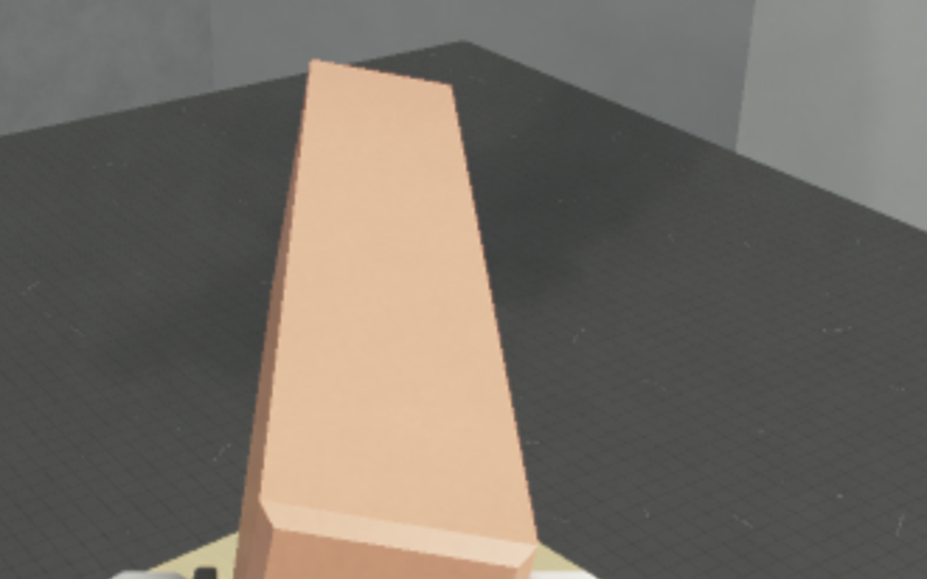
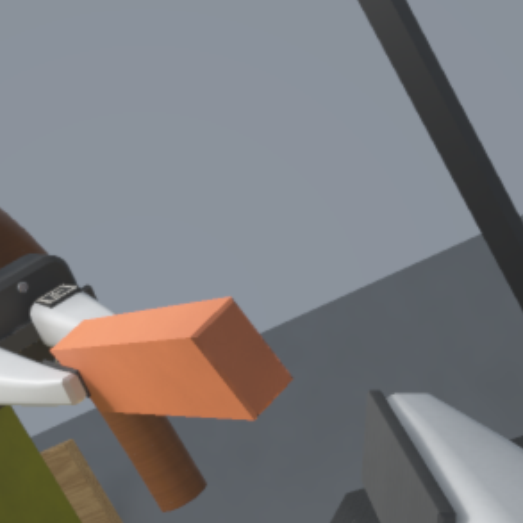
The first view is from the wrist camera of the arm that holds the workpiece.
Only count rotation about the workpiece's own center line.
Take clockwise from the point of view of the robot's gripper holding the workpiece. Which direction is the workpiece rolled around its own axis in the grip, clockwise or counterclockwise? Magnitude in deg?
Clockwise, 11°

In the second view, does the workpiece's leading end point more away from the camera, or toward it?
Toward

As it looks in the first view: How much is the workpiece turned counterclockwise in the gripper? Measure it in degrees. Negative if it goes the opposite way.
-11

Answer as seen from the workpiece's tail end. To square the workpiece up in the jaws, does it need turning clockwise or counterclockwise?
Counterclockwise

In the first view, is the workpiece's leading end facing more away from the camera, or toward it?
Away

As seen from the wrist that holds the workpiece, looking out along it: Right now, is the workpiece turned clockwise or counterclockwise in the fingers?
Clockwise
